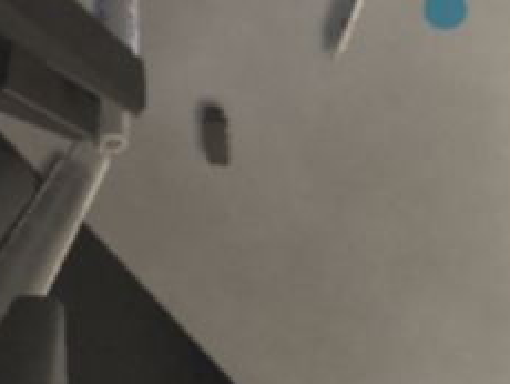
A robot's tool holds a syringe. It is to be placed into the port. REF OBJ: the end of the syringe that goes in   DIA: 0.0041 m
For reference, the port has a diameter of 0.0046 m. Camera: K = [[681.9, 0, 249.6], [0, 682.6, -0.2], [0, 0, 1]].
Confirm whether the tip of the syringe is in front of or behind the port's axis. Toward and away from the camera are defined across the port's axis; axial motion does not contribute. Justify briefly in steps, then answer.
Tip at (99, 137), port at (112, 144)
Gap along the axis ≈ 2.0 mm
Pushed straight in, it lands at (99, 130)
Its miss has a component of 13.4 px toward the viewer
Scale that way ≈ 2.49 px/mm
Offset = 13.4 / 2.49 = 5.4 mm
Final answer: In front
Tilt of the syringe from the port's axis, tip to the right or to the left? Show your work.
Tip at (99, 137)
50 mm back along its center line: (31, 258)
If it were straight, that would be at (91, 371)
The difference has a component of 59.5 px to the left
At about 6.15 px/mm, that's 59.5 / 6.15 = 9.7 mm
Its back end leans asin(9.7 / 50) = 11° that way, so its tip points to the right
Final answer: Right
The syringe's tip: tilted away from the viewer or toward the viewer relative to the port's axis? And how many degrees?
33 degrees away
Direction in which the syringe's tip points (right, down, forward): [0.00, -0.18, 0.98]
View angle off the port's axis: 55 degrees
